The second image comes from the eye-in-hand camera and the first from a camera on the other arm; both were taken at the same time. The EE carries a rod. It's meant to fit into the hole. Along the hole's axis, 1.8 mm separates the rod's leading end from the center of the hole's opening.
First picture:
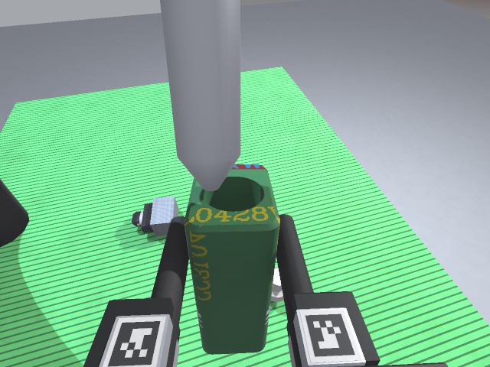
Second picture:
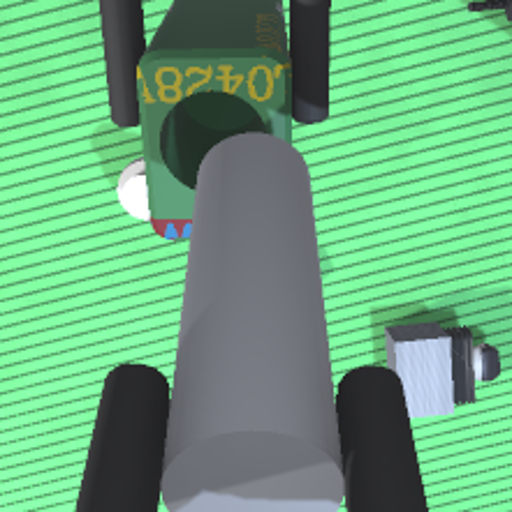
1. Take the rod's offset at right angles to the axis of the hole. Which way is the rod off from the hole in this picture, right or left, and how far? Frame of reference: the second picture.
Right, 10.9 mm
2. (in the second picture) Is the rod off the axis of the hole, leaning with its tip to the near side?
yes
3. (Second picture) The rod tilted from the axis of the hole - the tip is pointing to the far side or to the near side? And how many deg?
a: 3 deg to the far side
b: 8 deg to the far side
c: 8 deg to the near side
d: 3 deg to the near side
c
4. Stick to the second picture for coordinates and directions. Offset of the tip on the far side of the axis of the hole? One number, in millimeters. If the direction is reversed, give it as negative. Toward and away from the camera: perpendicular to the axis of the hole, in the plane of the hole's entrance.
0.3
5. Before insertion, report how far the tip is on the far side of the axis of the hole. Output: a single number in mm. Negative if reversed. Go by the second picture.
0.3
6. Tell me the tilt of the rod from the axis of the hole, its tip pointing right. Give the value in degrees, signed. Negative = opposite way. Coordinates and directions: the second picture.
-1
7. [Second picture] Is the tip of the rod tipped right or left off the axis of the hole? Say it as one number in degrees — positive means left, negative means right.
1
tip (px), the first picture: [211, 187]
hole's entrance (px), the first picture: [233, 192]
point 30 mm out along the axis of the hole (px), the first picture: [233, 133]
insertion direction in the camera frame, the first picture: [-0.02, 0.84, 0.54]
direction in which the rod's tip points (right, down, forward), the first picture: [-0.01, 0.91, 0.42]
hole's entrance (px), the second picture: [214, 144]
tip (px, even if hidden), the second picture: [253, 151]
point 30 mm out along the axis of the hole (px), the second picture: [207, 186]
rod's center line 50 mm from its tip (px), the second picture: [253, 259]
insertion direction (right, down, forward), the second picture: [0.00, -0.48, 0.88]
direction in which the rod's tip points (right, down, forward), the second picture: [0.00, -0.60, 0.80]
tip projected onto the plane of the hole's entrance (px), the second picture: [253, 148]
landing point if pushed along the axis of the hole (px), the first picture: [211, 190]
